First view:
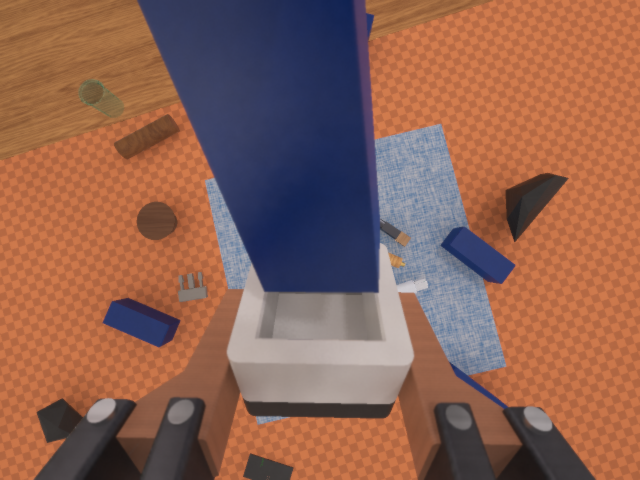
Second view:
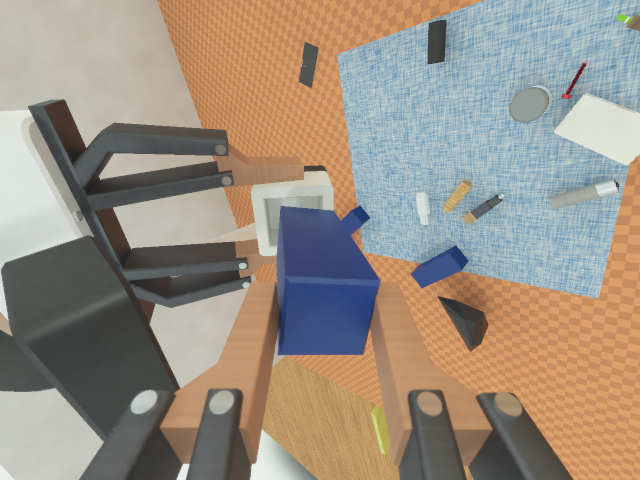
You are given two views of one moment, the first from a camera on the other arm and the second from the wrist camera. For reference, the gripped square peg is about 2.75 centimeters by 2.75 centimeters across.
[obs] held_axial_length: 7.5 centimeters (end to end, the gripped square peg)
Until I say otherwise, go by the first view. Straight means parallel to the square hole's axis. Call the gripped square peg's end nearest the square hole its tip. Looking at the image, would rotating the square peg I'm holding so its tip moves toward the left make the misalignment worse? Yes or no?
No
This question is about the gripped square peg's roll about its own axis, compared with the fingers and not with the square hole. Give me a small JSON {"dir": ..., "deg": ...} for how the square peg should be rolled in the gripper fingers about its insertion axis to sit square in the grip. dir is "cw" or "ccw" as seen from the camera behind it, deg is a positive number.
{"dir": "ccw", "deg": 7}
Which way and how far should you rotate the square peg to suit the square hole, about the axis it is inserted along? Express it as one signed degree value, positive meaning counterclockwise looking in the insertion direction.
+9°
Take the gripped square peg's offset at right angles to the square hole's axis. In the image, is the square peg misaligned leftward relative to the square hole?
No
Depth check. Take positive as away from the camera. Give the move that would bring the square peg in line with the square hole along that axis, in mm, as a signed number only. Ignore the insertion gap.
-4.8
